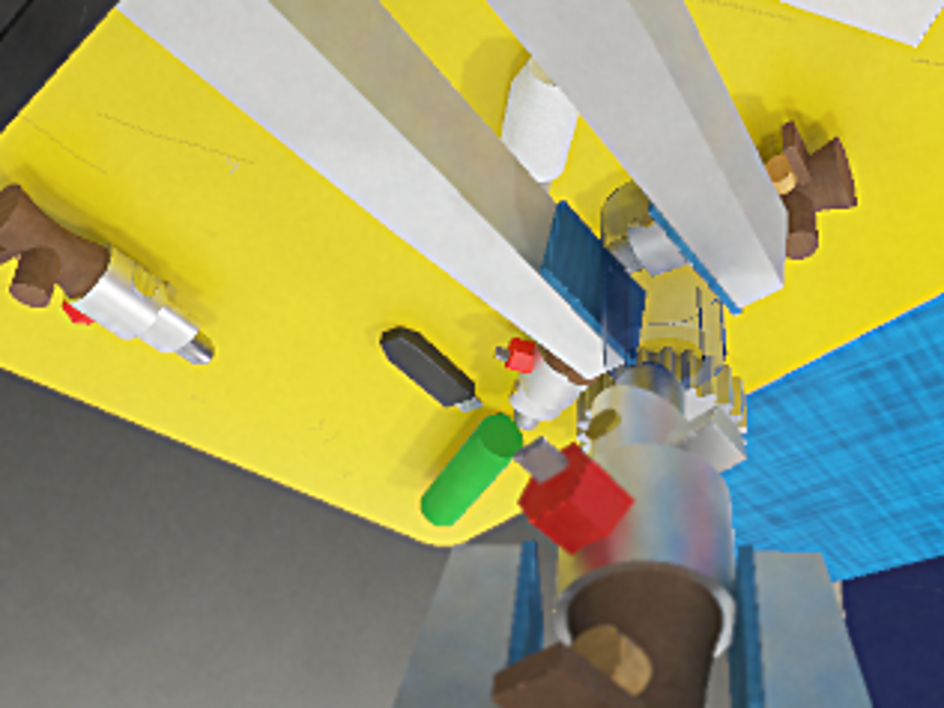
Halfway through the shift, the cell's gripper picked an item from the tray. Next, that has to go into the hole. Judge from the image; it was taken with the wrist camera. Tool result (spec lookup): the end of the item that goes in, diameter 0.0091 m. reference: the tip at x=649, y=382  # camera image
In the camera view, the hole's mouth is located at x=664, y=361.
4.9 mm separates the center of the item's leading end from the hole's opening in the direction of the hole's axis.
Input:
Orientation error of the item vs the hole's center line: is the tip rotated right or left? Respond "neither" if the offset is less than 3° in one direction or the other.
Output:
neither

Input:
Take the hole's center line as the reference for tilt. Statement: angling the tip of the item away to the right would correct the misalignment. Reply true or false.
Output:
false

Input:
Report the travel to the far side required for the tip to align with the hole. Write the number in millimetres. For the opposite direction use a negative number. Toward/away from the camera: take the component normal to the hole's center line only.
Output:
+2.6

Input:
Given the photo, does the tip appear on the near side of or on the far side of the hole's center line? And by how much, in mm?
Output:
near side, 2.6 mm

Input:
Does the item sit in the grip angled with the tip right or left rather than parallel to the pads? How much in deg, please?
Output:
0°

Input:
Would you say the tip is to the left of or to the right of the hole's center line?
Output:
left

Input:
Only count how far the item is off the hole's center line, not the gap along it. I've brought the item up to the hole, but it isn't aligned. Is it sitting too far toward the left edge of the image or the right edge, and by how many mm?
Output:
The left edge, 2.2 mm

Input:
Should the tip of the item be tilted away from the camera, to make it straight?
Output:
No

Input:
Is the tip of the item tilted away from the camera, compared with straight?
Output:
Yes

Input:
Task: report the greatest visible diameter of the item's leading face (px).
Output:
51 px

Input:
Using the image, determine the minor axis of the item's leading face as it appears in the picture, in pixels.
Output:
41 px

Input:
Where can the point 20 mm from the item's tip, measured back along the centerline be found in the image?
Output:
x=647, y=491

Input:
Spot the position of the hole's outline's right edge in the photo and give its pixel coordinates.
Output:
x=704, y=359

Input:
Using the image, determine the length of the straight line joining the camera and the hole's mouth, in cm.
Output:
14.1 cm

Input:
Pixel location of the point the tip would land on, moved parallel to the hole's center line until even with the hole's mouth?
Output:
x=647, y=350

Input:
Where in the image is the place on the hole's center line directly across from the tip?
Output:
x=666, y=393
